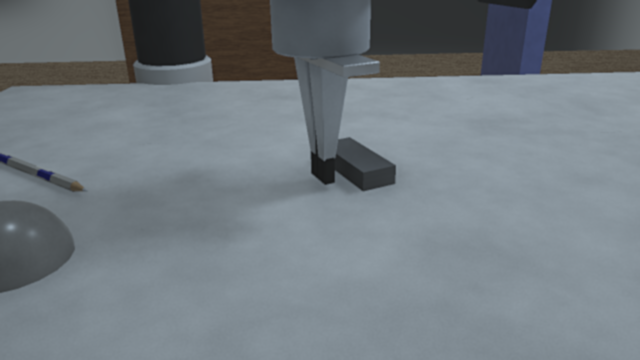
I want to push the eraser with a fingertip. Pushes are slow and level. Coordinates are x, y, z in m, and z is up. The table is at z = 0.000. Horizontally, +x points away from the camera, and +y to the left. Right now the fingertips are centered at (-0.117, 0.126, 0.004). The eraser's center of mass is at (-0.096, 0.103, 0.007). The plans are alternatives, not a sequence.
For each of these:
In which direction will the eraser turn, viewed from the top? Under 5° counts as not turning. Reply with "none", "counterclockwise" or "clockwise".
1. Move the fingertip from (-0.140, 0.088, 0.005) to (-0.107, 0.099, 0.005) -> none
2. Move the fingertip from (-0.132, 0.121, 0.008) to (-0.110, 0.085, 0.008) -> counterclockwise
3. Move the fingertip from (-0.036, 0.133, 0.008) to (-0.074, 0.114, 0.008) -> none
